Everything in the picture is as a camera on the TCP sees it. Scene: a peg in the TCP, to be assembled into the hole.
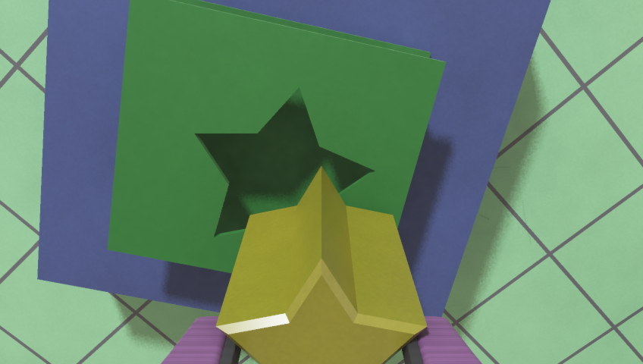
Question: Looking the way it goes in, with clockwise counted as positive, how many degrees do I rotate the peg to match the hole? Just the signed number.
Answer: +12
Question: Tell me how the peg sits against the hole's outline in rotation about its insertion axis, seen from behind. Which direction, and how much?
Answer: Counterclockwise, 12 degrees
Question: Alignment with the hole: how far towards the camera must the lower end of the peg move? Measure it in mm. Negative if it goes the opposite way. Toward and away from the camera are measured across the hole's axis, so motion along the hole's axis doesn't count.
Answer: 13.0
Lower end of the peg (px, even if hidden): (321, 233)
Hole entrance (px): (280, 179)
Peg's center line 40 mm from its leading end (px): (321, 333)
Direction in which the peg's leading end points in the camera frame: [0.00, -0.35, 0.94]
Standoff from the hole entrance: 0.2 mm
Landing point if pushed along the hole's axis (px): (321, 233)
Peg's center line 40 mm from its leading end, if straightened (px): (321, 333)
